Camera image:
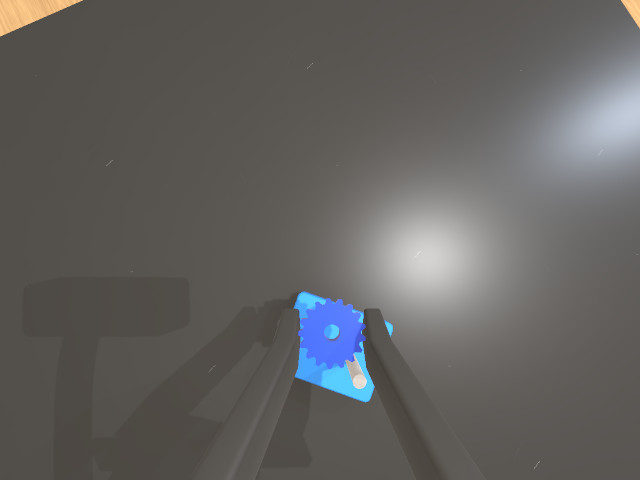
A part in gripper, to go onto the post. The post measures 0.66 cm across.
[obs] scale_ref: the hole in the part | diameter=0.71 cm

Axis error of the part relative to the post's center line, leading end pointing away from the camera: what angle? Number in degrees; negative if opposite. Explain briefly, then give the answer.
If it were straight, the part would be seen about 11° from end-on
It's seen about 5° from end-on
Its back end leans 11 - 5 = 6° towards the camera, so its leading end points away from the camera
Answer: 6
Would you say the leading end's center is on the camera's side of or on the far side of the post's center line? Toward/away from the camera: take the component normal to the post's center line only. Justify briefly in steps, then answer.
Leading end at x=331, y=330, post at x=359, y=381
Gap along the axis ≈ 4.7 mm
Pushed straight on, it lands at x=331, y=329
Its miss has a component of 59.3 px towards the camera
Scale that way ≈ 2.16 px/mm
Offset = 59.3 / 2.16 = 27.5 mm
Answer: camera's side
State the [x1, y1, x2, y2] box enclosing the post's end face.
[352, 374, 366, 388]
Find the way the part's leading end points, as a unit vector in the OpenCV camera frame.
[-0.01, 0.19, 0.98]
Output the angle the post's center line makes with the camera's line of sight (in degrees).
20°
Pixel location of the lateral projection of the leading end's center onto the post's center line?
x=361, y=385
